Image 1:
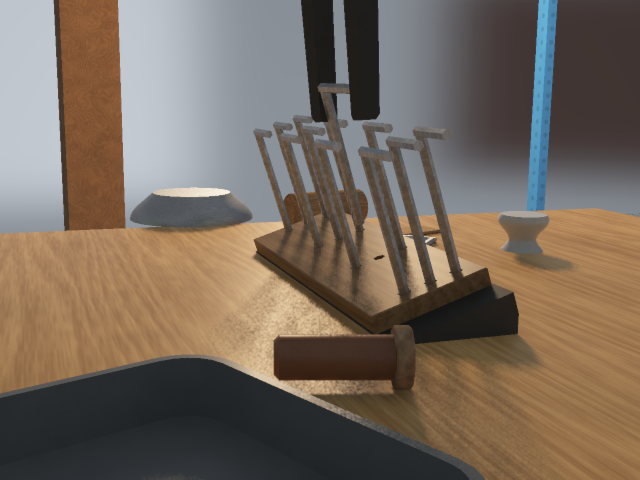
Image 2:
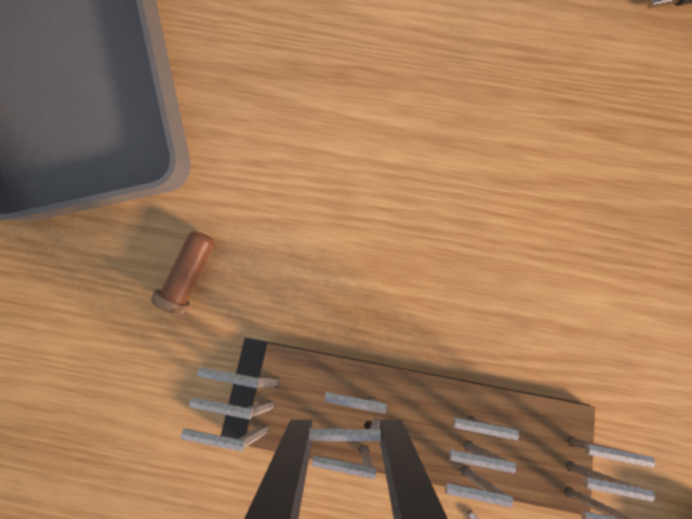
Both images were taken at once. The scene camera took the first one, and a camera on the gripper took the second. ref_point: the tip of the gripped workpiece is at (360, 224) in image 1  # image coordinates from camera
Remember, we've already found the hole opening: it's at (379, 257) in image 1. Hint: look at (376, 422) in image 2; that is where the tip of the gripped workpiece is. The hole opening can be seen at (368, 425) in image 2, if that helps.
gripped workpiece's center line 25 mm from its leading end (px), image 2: (375, 427)
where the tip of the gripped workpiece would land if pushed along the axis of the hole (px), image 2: (374, 419)
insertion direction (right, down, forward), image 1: [0.28, 0.92, 0.28]
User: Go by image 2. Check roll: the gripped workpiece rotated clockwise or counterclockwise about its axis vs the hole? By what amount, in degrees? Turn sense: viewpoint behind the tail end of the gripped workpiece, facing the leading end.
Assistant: Unclear from this view: somewhere between 3° counterclockwise and 34° counterclockwise. I'd look again from closer, or from another side.
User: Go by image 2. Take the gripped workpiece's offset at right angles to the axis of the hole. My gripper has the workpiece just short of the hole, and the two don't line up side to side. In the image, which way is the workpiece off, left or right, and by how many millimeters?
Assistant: Right, 2.8 mm
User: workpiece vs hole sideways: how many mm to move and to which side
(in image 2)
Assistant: 2.8 mm, left
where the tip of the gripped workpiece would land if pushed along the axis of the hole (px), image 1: (370, 259)
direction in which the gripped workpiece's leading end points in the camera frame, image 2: [0.08, 0.28, 0.96]
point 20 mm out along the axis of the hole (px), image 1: (365, 209)
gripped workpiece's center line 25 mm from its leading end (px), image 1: (344, 163)
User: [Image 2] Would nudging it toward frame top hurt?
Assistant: Yes
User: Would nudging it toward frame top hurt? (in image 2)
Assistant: Yes
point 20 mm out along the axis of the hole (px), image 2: (370, 430)
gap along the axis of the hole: 14.7 mm
